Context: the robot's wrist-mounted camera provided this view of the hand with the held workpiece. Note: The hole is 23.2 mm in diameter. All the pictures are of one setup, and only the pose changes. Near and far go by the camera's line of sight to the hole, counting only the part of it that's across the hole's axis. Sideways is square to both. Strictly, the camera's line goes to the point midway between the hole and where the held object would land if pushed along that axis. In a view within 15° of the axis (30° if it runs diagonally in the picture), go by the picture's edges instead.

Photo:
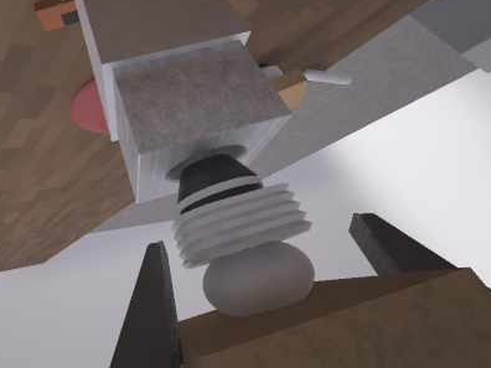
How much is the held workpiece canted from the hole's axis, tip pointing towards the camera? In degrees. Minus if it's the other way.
0

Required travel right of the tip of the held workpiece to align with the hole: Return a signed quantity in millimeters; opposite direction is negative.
0
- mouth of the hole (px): (205, 165)

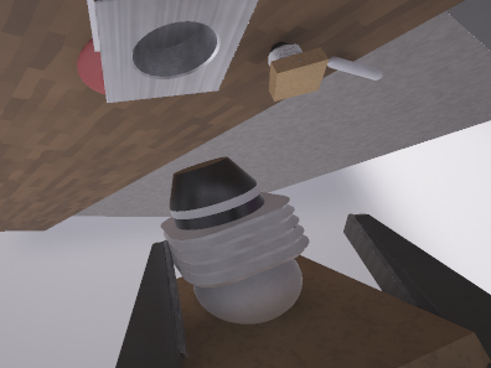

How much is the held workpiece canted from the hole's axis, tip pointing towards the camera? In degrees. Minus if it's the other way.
+21
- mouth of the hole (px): (174, 53)

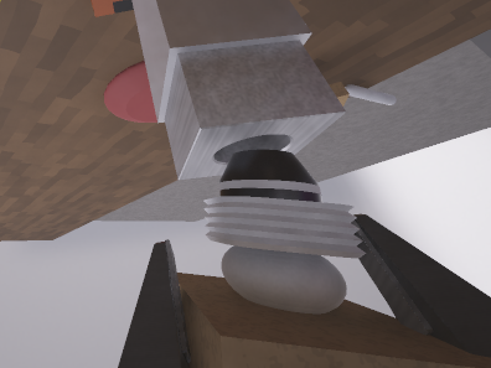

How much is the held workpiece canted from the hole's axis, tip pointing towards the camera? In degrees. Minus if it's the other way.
+4

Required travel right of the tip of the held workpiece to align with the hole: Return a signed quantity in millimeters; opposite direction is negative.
-2
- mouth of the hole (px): (251, 151)

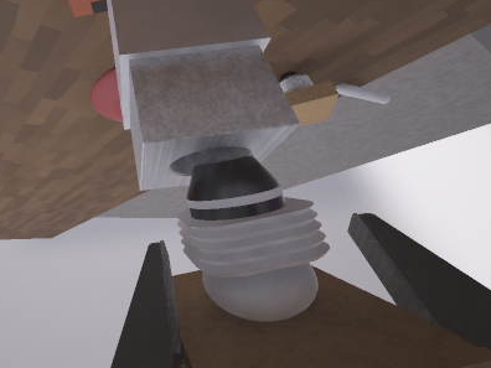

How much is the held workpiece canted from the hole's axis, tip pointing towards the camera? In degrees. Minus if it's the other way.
+18

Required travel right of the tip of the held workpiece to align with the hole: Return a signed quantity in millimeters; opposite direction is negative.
-4
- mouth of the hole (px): (209, 162)
